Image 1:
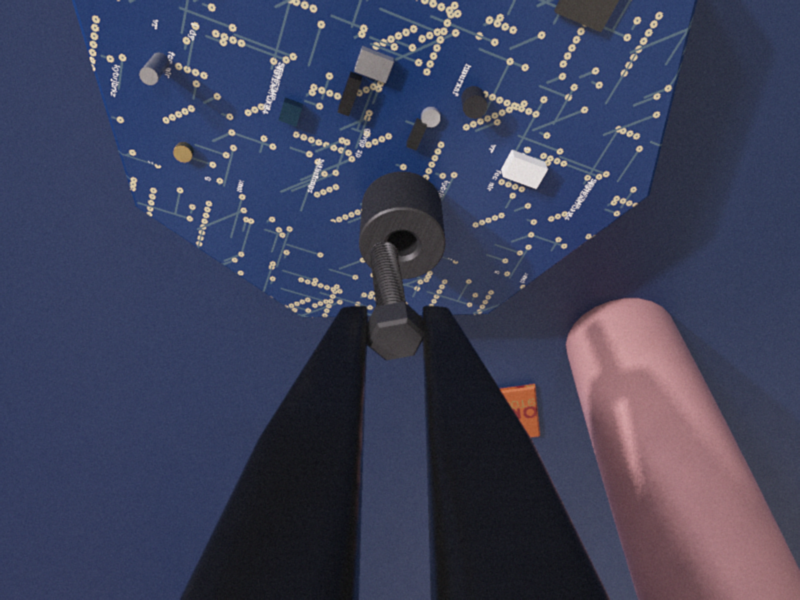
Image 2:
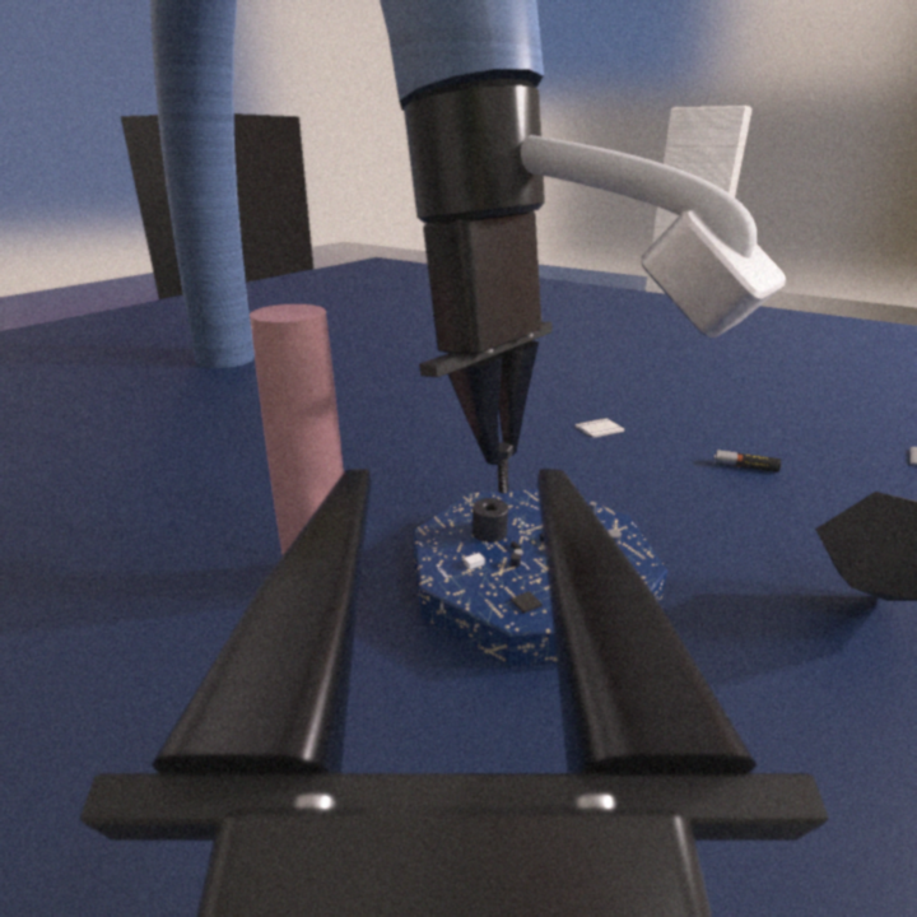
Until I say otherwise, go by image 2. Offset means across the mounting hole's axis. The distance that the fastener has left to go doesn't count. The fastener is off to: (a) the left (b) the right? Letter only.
b

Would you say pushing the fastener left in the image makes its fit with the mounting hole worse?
No

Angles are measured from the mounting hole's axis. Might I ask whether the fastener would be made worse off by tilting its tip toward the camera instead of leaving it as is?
No

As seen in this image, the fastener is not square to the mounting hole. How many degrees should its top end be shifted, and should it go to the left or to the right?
3 degrees, to the right
